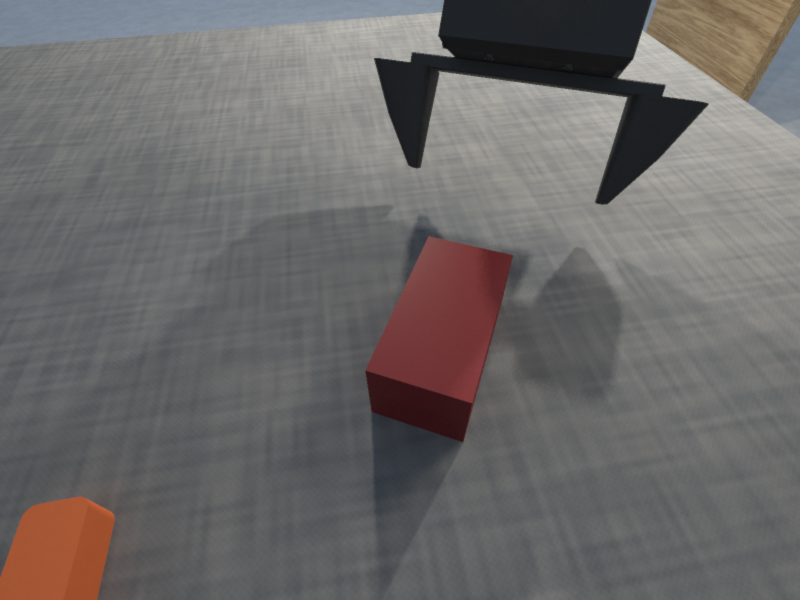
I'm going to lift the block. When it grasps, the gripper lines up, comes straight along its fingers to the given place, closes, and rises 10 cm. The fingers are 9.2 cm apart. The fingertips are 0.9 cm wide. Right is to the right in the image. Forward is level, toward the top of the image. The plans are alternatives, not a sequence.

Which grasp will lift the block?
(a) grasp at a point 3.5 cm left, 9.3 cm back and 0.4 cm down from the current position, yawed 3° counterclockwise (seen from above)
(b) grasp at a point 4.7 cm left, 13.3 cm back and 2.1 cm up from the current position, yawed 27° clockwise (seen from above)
(a)

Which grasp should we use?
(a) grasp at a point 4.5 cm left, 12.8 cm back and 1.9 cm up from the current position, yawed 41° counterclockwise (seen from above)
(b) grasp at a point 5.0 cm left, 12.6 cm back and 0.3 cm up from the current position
(b)

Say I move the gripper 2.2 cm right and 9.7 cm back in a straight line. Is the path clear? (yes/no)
no

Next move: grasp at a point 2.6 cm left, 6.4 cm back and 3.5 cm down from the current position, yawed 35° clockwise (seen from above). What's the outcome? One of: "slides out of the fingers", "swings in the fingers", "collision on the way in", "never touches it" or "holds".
collision on the way in

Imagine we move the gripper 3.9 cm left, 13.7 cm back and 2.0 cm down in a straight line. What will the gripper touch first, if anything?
The table

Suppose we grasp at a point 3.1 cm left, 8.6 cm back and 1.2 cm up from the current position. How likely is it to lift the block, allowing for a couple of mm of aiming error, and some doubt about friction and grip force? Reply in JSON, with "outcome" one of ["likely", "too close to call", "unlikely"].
{"outcome": "likely"}
